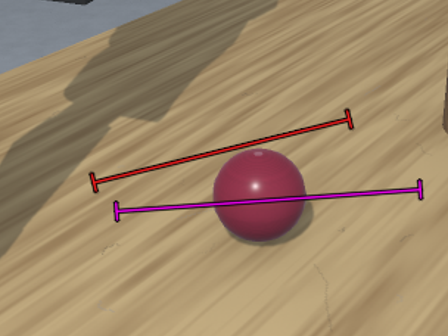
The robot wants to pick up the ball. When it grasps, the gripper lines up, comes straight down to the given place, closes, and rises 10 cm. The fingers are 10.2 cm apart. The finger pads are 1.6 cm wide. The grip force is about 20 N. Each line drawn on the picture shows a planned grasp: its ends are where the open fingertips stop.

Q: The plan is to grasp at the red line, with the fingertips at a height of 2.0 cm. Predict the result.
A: The fingers miss it, and close on air.
